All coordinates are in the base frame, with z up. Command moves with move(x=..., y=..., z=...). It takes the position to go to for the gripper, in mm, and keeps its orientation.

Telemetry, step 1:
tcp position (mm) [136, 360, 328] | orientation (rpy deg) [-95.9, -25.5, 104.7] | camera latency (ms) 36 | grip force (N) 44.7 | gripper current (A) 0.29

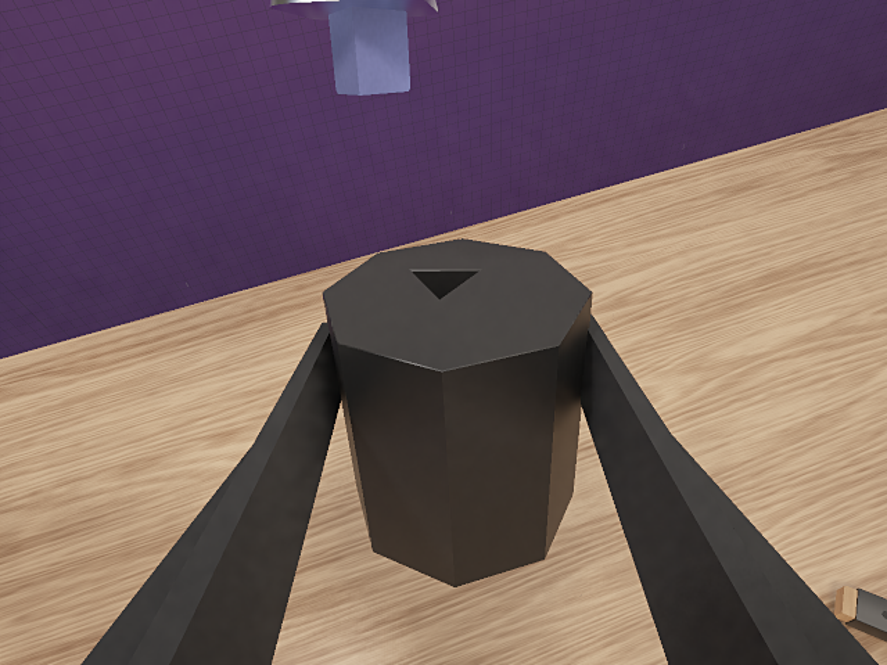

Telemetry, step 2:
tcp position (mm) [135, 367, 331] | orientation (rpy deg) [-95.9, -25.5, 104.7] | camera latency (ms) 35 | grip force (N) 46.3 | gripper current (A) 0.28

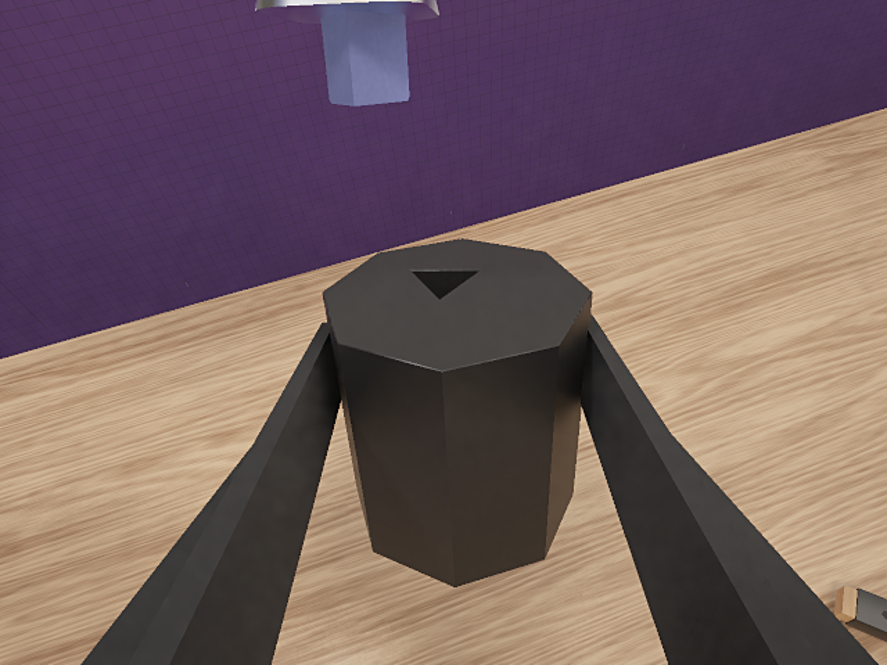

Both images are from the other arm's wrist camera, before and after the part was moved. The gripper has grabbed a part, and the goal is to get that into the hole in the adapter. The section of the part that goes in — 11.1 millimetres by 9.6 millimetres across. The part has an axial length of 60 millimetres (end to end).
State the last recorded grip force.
46.3 N

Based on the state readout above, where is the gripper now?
[135, 367, 331]

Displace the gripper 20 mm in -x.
move(x=115, y=367, z=331)
